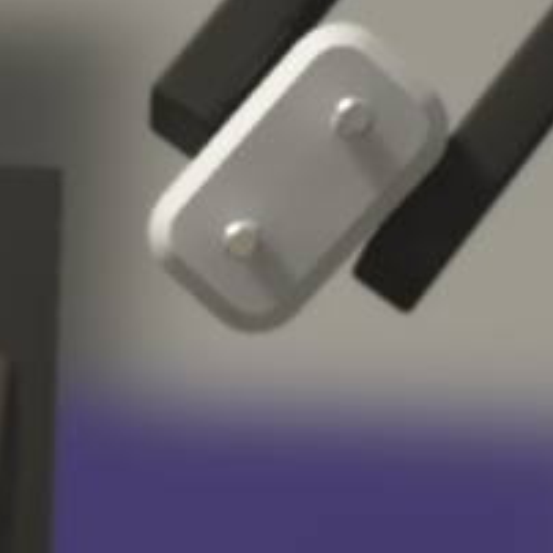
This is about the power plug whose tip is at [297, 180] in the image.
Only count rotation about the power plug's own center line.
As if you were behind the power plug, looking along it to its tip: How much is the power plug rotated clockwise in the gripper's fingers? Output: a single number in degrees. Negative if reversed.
-6

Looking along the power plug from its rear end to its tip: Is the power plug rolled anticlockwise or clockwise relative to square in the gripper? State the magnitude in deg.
anticlockwise, 6 degrees

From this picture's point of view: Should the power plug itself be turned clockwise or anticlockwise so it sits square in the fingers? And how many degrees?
anticlockwise, 6 degrees

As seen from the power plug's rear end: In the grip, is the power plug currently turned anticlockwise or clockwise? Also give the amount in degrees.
anticlockwise, 6 degrees
